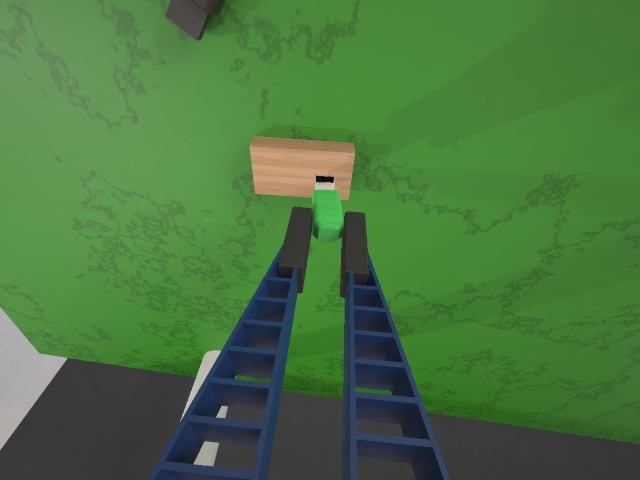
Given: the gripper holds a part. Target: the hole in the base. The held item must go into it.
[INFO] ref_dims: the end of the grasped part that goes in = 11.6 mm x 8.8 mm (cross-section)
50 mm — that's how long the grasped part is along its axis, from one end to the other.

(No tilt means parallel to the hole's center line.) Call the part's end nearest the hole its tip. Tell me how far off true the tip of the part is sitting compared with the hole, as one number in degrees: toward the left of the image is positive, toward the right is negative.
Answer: 4°
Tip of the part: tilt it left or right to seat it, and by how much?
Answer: Right by 4°
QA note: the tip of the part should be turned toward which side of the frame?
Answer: Right
